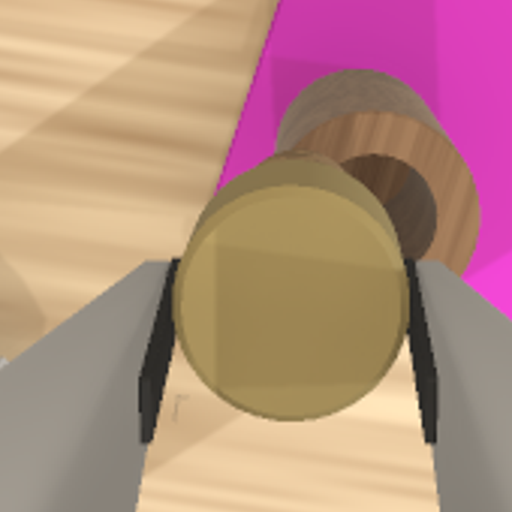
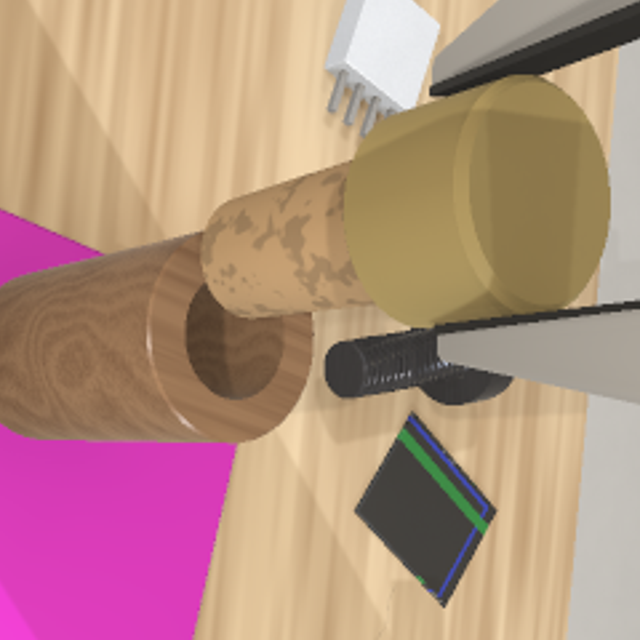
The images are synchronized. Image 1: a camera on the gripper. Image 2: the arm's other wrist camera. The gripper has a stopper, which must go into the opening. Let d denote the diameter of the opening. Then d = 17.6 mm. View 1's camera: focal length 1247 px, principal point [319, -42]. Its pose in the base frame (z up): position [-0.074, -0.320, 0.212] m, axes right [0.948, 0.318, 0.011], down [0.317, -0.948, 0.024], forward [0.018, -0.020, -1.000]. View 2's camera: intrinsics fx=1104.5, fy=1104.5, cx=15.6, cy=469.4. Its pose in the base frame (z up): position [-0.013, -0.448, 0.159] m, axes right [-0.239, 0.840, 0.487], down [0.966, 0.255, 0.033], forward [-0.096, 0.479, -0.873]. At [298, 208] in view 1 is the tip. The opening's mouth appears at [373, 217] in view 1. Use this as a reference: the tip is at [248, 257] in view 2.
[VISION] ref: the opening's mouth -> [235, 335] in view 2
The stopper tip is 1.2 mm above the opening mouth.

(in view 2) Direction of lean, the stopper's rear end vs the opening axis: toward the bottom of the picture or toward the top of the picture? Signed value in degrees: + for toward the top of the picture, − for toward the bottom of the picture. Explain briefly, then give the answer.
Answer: Tip at [248, 257]
30 mm back along its center line: [427, 219]
If it were straight, that would be at [427, 222]
The difference has a component of 2.8 px toward the top of the picture
At about 9.01 px/mm, that's 2.8 / 9.01 = 0.3 mm
Its rear end leans asin(0.3 / 30) = 1° that way, so its tip points toward the bottom of the picture
=> 1
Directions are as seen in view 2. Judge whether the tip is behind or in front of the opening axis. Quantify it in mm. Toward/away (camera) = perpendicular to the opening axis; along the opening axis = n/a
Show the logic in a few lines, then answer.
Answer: View 2: tip at [248, 257], opening at [235, 335]
View 1: tip at [298, 208], opening at [373, 217]
Let g be the gap along the axis, d the offset away from view 2's camera, and s the offset downward in view 2
s ≈ -10.2 mm
In view 2 it looks 2.6 mm out along the axis: 0.65 g + 0.76 d + 0.04 s = 2.6
In view 1 it looks -3.5 mm out along the axis: 0.23 g - 0.97 d + 0.1 s = -3.5
Solving: g = 1.3 mm, d = 2.9 mm
=> Behind, 2.9 mm
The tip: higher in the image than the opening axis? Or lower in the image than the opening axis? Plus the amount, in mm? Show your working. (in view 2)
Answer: Tip at [248, 257], opening at [235, 335]
Gap along the axis ≈ 1.2 mm
Pushed straight in, it lands at [242, 259]
Its miss has a component of 74.7 px toward the top of the picture
Scale that way ≈ 7.35 px/mm
Offset = 74.7 / 7.35 = 10.2 mm
=> Higher, 10.2 mm
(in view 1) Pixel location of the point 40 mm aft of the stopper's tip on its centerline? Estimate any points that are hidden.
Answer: [292, 294]
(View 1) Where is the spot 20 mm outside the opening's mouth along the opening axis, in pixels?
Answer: [382, 255]
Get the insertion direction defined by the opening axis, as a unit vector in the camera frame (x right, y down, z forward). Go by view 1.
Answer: [-0.01, -0.02, 1.00]
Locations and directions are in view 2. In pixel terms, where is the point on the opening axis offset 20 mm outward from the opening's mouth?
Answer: [344, 323]
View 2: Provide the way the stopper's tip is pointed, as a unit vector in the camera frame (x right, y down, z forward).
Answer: [-0.49, -0.02, 0.87]
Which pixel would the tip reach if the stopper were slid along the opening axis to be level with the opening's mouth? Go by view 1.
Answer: [298, 206]
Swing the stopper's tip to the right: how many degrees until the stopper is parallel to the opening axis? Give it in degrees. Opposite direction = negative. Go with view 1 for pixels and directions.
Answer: -1
